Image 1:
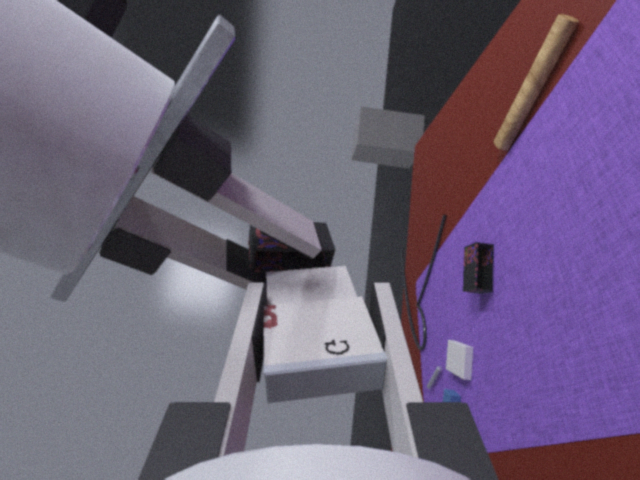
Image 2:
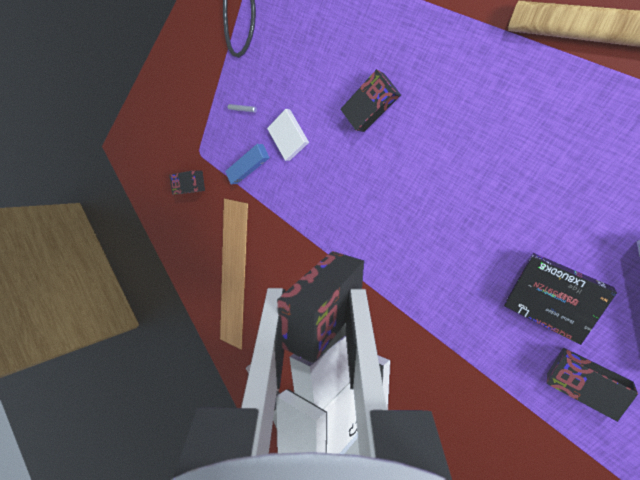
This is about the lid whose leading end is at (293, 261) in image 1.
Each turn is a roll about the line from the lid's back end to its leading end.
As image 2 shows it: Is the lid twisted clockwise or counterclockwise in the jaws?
Clockwise
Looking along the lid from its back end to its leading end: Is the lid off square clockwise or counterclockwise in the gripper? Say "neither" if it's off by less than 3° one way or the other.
Clockwise
